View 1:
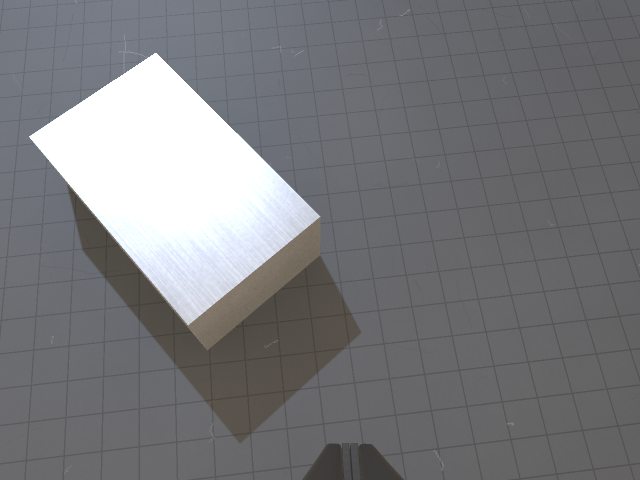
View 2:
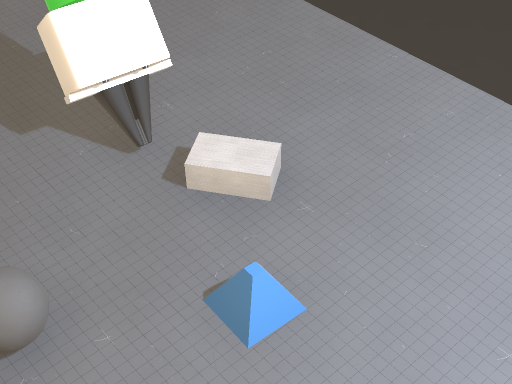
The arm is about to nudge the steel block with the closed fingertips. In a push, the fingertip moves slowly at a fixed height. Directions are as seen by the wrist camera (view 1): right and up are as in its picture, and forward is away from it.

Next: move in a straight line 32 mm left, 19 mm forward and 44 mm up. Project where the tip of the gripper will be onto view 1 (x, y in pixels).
(223, 264)

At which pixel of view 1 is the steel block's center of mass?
(181, 198)

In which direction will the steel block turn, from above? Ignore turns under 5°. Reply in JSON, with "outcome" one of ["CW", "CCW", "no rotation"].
{"outcome": "no rotation"}
